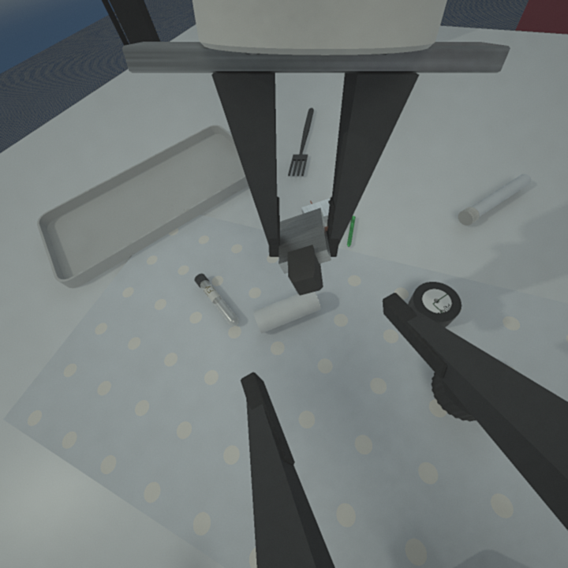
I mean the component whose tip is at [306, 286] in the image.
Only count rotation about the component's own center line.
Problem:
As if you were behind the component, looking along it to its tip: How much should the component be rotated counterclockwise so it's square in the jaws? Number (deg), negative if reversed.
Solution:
22
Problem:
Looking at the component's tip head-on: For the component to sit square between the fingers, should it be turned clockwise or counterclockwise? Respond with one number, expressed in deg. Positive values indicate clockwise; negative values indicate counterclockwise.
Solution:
22
